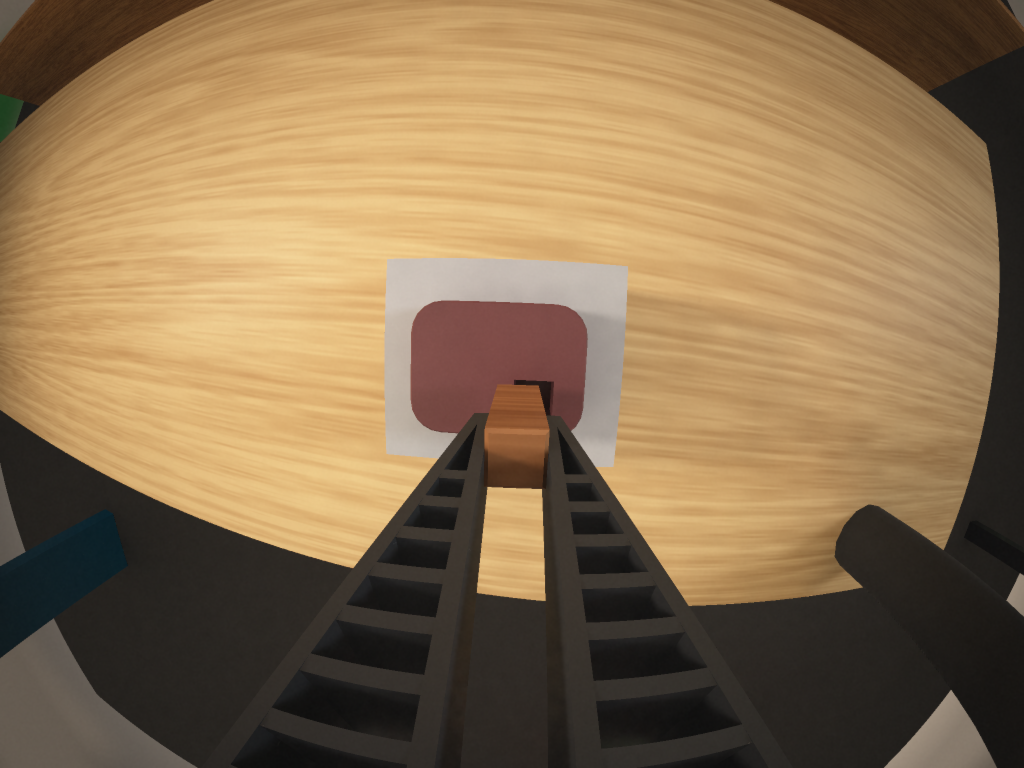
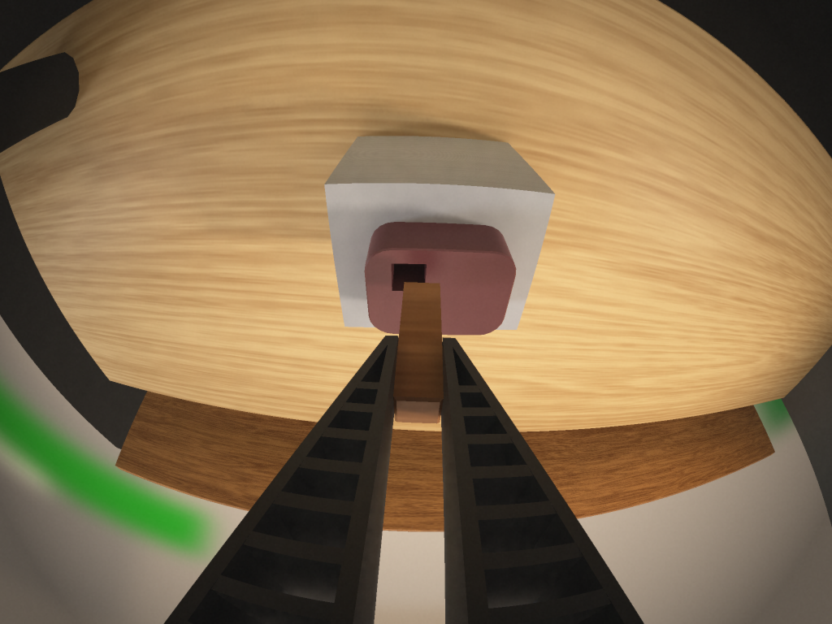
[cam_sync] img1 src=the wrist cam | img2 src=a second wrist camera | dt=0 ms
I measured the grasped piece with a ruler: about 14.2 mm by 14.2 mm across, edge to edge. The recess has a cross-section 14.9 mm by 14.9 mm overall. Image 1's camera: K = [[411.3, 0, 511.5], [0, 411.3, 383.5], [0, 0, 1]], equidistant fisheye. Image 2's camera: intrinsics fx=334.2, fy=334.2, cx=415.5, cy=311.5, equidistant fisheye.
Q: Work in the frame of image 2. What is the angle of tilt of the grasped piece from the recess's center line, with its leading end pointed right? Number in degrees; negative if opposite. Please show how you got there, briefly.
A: Leading end at [421, 295]
50 mm back along its center line: [418, 397]
If it were straight, that would be at [422, 399]
The difference has a component of 4.8 px left
At about 3.25 px/mm, that's 4.8 / 3.25 = 1.5 mm
Its tail end leans asin(1.5 / 50) = 2° that way, so its leading end points right
Final answer: 2

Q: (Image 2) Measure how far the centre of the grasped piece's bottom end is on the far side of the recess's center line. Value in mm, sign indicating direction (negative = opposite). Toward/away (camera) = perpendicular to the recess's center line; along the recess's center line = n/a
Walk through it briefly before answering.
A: Leading end at [421, 295], recess at [408, 277]
Gap along the axis ≈ 11.1 mm
Pushed straight in, it lands at [421, 278]
Its miss has a component of 0.9 px away from the camera
Scale that way ≈ 1.82 px/mm
Offset = 0.9 / 1.82 = 0.5 mm
Final answer: 0.5

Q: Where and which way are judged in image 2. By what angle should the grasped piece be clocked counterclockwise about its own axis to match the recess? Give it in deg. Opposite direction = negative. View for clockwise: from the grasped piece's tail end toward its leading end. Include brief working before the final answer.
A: Across its leading end, its midline runs from [406, 294] to [436, 295]
Matched to the recess, that would run from [406, 294] to [436, 295]
So it's rolled about 0°
Final answer: 0
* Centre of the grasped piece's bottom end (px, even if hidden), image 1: [517, 404]
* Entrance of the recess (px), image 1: [533, 400]
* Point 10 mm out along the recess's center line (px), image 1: [533, 405]
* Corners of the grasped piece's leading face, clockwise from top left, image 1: [500, 386], [535, 387], [534, 421], [499, 420]
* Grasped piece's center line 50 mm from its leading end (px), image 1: [516, 452]
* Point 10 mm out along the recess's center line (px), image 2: [408, 292]
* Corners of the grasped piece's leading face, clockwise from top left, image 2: [406, 282], [437, 283], [435, 307], [406, 306]
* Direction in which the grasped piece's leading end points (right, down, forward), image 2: [0.03, -0.66, 0.75]
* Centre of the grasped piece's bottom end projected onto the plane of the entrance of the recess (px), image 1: [518, 398]
